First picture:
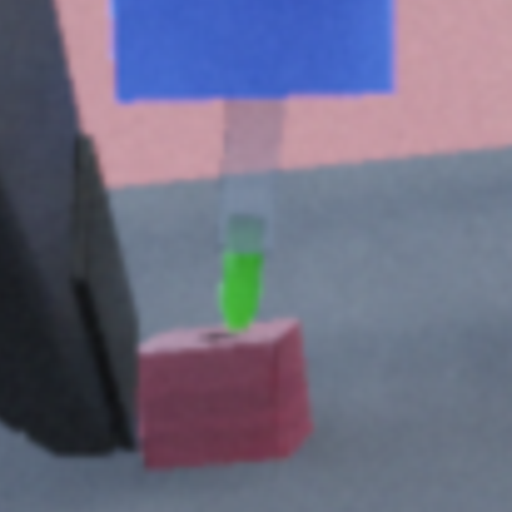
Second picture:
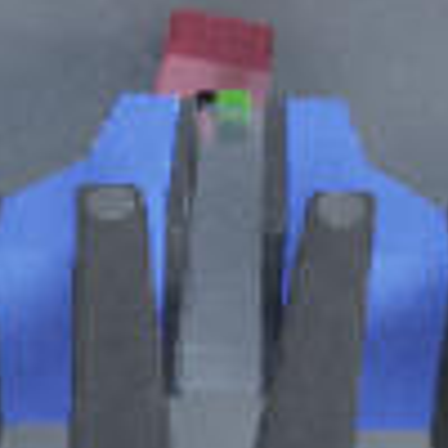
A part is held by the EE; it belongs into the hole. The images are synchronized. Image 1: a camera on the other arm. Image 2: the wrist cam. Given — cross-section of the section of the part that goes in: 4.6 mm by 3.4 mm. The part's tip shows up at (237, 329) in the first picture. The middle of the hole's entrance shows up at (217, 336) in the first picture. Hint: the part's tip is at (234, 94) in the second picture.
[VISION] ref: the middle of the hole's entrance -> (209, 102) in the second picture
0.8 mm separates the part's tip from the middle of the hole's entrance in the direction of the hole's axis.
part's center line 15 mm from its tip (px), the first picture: (251, 163)
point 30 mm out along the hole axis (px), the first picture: (177, 6)
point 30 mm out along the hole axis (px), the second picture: (193, 273)
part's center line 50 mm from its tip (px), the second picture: (220, 346)
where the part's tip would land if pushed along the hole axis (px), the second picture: (234, 91)
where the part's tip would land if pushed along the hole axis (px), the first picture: (238, 337)

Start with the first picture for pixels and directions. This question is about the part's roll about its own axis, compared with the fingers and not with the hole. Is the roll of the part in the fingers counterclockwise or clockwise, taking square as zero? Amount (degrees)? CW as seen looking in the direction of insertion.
Hard to tell from this view: somewhere between 20° clockwise and 12° counterclockwise. A closer look or another angle would help.

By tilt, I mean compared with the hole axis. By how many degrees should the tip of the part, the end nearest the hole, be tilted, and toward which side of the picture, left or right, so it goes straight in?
12° to the right

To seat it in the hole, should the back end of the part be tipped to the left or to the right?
left

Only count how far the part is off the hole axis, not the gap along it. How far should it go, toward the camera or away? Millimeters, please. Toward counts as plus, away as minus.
-3.4 mm

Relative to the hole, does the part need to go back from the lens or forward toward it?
Back from the lens, 3.4 mm.

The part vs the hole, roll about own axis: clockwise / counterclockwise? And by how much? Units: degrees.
Unclear from this view: probably between 2° clockwise and 29° counterclockwise. A closer look or another angle would help.

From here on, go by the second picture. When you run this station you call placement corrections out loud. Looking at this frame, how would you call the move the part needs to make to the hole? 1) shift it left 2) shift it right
1

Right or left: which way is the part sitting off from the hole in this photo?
right
